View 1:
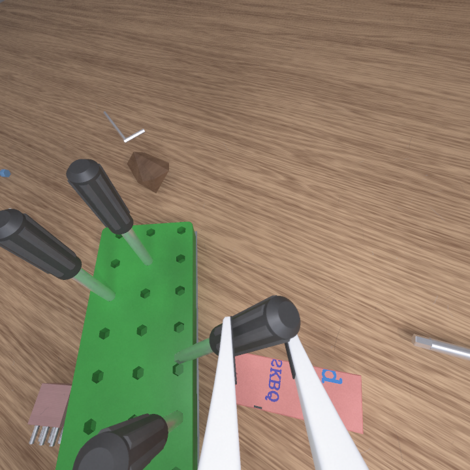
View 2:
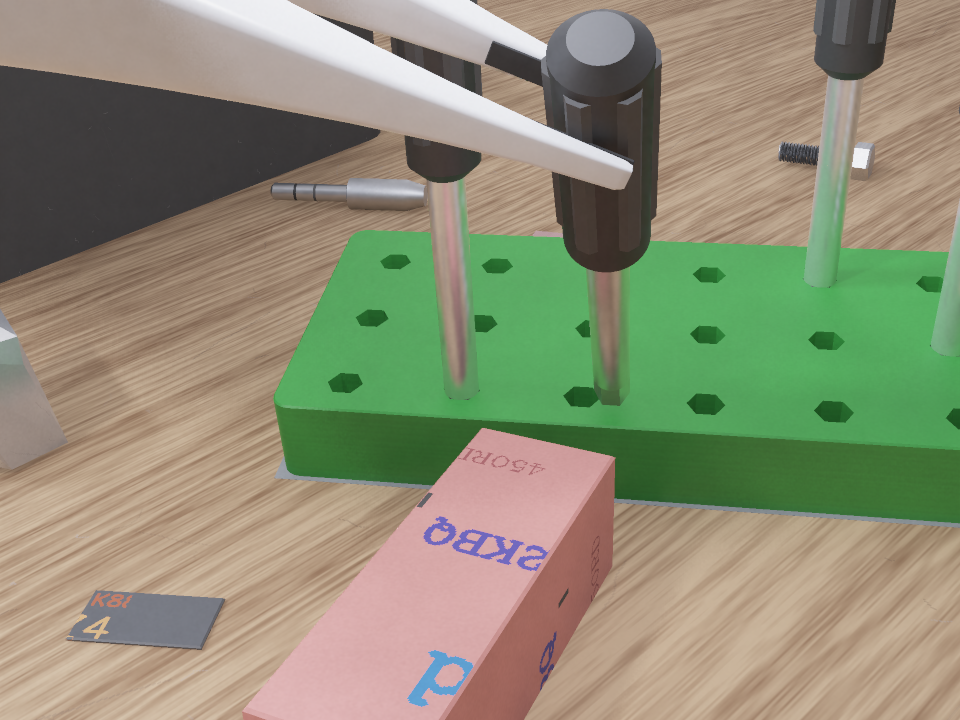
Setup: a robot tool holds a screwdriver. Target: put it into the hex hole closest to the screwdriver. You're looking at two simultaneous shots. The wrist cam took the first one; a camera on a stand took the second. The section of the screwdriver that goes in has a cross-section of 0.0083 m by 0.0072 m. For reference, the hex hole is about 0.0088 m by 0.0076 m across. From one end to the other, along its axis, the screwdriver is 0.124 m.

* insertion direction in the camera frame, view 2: [0.05, 0.81, 0.59]
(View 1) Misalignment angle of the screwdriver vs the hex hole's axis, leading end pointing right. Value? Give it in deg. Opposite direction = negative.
-29
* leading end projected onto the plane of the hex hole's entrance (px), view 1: x=179, y=358
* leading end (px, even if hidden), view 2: x=612, y=391
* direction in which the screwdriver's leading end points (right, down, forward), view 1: [-0.48, 0.47, 0.74]
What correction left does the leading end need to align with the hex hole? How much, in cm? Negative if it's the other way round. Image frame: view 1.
0.0
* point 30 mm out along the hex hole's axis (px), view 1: x=168, y=367
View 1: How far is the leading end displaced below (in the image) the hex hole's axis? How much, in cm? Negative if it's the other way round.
-0.7
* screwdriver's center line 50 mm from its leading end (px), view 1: x=207, y=346
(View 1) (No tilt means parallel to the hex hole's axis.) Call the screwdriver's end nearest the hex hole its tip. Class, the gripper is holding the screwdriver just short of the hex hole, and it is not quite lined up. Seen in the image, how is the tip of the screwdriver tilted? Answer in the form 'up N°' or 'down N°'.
down 3°
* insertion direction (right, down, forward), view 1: [0.00, 0.49, 0.87]
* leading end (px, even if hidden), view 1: x=179, y=357
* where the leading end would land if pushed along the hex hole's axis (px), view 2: x=611, y=401
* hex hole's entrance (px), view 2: x=581, y=396
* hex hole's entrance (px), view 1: x=178, y=369
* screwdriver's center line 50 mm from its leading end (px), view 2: x=608, y=288
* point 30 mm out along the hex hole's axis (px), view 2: x=581, y=288
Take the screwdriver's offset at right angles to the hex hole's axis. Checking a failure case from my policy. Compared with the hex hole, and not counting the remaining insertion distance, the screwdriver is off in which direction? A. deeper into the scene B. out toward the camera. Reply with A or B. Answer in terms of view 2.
B
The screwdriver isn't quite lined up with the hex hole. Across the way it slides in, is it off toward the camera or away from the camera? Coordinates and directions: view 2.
toward
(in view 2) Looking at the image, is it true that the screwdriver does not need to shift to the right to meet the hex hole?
Yes
